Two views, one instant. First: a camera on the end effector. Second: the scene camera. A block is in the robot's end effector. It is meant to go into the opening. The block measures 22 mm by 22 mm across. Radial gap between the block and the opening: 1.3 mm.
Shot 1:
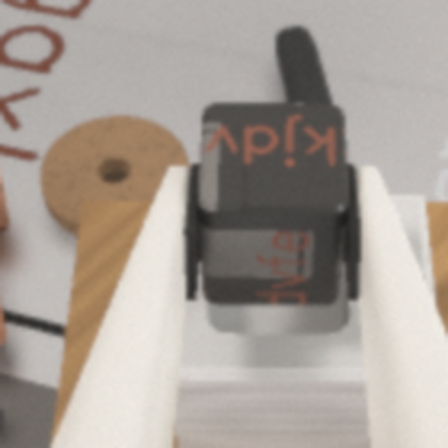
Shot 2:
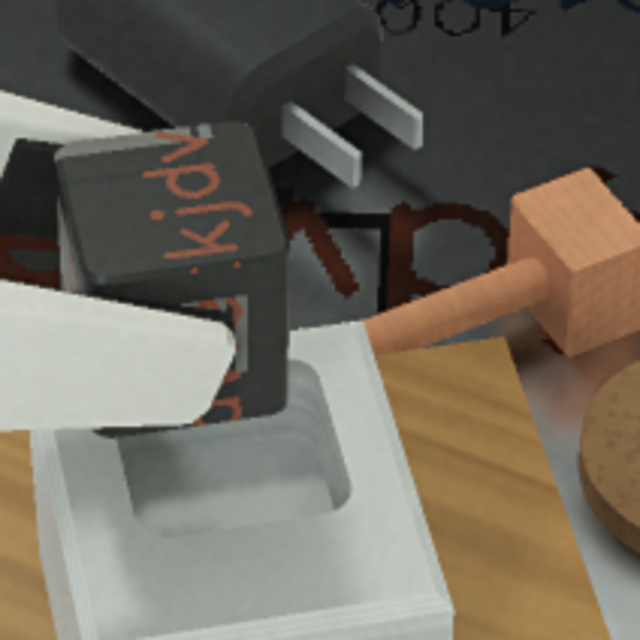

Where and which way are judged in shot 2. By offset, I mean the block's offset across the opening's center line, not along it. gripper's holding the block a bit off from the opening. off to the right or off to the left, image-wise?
to the left

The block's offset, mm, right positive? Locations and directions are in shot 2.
-5.8 mm
